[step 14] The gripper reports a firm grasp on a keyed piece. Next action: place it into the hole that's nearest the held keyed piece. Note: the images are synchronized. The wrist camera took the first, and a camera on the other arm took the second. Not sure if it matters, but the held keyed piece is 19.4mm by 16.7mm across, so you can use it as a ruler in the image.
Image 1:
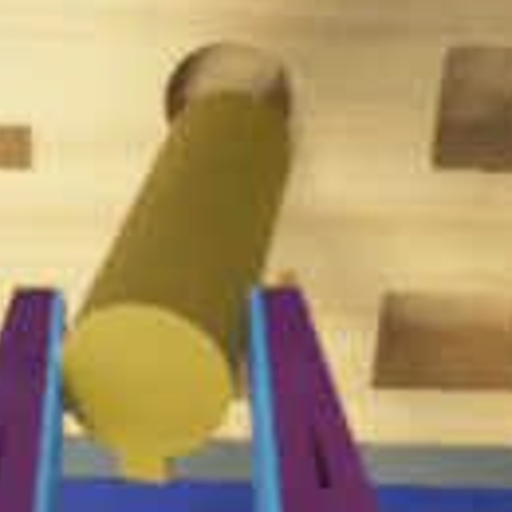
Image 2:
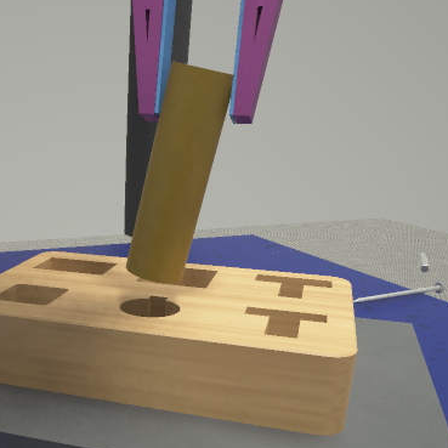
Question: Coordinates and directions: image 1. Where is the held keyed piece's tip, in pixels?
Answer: (229, 150)
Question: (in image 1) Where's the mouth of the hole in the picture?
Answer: (227, 102)
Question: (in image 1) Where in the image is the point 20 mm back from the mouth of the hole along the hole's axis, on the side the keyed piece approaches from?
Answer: (236, 163)
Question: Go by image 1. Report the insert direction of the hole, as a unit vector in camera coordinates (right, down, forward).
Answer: [0.00, -0.47, 0.88]
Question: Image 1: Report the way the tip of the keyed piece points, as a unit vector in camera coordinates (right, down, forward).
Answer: [0.20, -0.45, 0.87]
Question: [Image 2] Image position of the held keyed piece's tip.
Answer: (153, 272)
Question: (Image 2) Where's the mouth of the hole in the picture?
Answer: (149, 307)
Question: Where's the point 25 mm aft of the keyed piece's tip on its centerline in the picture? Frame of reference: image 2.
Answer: (174, 186)
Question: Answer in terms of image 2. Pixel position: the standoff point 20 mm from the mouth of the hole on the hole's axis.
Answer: (152, 239)
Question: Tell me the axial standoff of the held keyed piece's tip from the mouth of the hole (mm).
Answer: 9.8
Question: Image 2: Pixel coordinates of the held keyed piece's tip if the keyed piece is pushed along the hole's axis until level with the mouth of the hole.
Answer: (152, 304)
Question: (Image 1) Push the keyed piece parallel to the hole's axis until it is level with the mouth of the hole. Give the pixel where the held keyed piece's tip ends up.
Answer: (226, 121)
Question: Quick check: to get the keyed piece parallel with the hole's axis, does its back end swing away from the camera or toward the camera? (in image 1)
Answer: away
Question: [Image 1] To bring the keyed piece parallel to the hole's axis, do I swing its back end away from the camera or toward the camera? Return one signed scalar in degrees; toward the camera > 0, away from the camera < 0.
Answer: -2
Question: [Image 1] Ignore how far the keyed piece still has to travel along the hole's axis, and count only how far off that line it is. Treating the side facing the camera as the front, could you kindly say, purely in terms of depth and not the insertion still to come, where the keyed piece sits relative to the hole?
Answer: Behind it
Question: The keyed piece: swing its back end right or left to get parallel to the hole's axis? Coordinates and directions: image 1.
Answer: right
